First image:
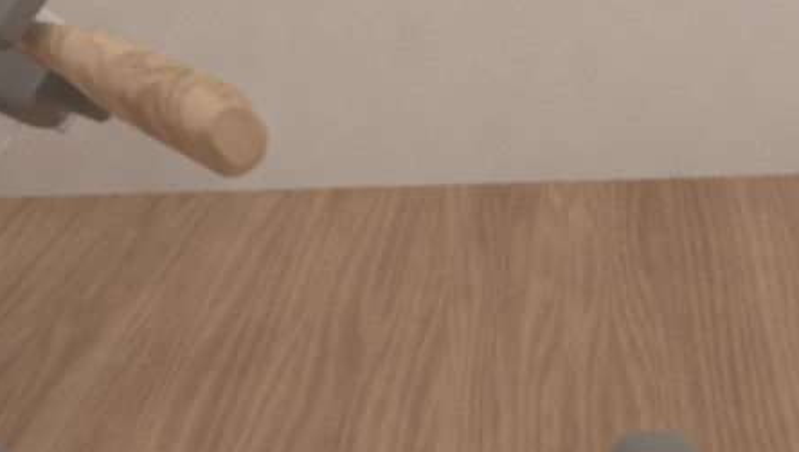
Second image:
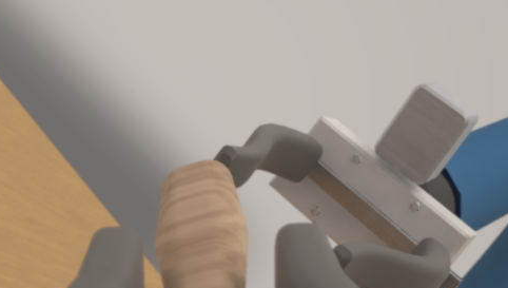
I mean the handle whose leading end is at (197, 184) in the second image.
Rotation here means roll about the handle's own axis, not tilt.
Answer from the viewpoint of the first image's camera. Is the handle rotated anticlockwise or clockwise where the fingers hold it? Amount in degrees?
Clockwise, 15°
